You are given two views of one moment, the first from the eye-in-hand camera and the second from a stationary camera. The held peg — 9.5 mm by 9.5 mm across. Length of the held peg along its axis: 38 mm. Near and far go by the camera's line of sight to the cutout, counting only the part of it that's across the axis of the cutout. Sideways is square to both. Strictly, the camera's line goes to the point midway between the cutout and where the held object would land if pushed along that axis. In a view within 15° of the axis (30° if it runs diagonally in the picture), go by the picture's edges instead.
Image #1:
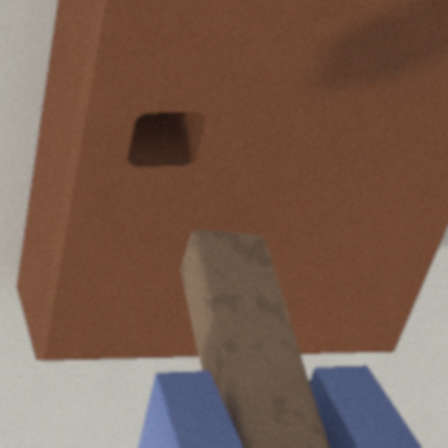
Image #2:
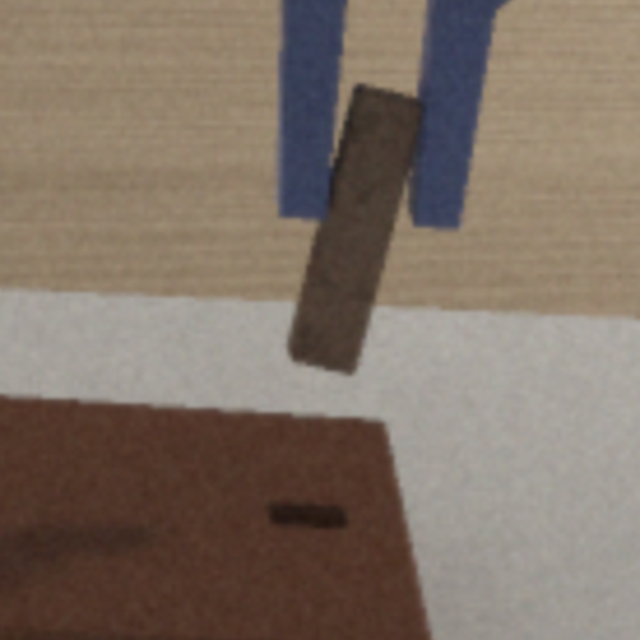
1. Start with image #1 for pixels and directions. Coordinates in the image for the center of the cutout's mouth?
(166, 139)

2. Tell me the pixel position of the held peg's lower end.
(221, 252)

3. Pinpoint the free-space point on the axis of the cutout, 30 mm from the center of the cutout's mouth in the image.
(249, 301)

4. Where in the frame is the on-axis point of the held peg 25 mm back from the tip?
(268, 434)

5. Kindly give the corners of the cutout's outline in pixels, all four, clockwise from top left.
(136, 112), (208, 111), (194, 165), (125, 167)

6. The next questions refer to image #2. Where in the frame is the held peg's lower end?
(320, 363)

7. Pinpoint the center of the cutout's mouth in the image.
(307, 515)

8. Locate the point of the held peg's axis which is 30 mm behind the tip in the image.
(374, 151)

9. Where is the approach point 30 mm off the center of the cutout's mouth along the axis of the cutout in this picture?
(327, 302)

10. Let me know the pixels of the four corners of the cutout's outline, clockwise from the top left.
(266, 501), (345, 506), (348, 529), (268, 524)

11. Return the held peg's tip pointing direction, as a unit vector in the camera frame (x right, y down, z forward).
[-0.25, 0.97, 0.01]

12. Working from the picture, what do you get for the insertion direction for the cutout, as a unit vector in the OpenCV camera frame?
[-0.10, 0.99, 0.11]

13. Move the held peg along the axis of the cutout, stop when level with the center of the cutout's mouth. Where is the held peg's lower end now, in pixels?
(305, 513)

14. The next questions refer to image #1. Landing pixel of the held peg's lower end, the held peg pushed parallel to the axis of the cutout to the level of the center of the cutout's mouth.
(166, 144)

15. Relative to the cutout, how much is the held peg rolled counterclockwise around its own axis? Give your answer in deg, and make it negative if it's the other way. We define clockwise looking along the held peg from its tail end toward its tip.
1

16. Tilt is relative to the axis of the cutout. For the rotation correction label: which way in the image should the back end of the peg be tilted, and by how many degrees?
Right, 10°

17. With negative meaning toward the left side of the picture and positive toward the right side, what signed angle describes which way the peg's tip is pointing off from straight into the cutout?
+10°

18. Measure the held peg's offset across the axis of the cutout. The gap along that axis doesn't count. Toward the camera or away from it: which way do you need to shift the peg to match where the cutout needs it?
Toward
